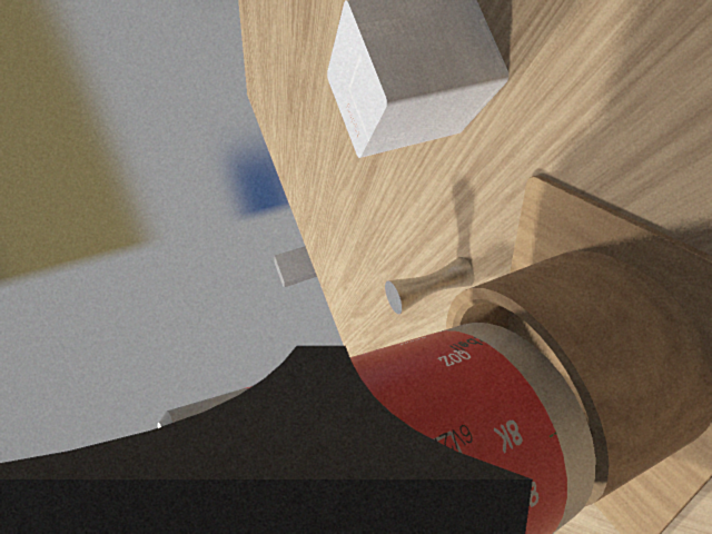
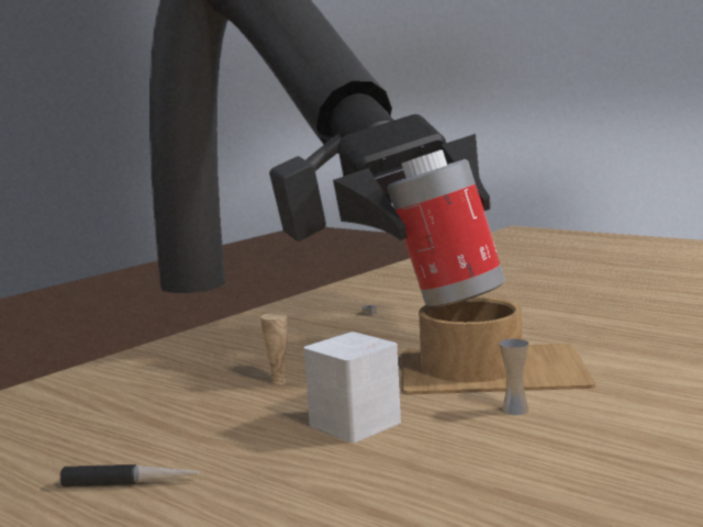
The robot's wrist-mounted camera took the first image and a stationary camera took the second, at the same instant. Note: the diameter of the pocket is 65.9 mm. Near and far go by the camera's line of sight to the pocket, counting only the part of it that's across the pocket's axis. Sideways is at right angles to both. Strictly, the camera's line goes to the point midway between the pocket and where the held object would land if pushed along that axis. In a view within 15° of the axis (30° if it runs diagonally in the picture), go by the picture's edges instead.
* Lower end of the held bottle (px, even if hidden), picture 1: [499, 416]
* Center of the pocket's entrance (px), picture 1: [508, 391]
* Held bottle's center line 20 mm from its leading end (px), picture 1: [456, 437]
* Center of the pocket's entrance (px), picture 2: [469, 309]
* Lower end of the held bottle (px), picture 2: [465, 294]
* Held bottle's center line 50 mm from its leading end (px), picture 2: [446, 232]
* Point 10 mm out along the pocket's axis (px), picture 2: [469, 297]
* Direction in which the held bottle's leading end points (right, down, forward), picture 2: [0.31, 0.95, 0.07]
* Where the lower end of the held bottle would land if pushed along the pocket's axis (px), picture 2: [466, 307]
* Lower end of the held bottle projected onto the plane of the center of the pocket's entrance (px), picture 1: [524, 404]
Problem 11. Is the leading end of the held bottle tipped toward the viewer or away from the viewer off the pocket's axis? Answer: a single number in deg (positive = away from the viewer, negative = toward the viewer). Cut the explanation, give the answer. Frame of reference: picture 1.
+17
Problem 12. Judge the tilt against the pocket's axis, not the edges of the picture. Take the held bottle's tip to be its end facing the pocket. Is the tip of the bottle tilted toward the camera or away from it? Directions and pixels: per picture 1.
away
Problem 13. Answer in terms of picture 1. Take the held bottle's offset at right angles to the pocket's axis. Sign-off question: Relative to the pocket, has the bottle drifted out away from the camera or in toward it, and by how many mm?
In toward the camera, 5.3 mm
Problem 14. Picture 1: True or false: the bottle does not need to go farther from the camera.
False
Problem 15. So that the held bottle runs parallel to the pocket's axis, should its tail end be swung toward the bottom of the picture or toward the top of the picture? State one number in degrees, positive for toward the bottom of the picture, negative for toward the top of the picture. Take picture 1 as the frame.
+1
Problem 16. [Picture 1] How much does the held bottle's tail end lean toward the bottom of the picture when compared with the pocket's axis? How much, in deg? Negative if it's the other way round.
-1
